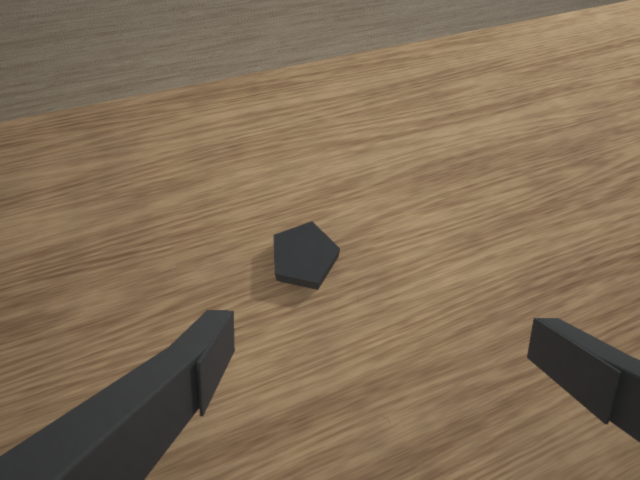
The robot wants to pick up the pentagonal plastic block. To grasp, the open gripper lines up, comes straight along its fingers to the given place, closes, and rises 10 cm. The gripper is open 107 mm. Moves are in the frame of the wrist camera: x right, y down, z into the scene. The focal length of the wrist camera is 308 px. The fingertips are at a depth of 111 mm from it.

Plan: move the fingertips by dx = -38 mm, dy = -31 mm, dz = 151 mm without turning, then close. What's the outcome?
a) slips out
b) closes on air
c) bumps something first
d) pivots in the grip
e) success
e
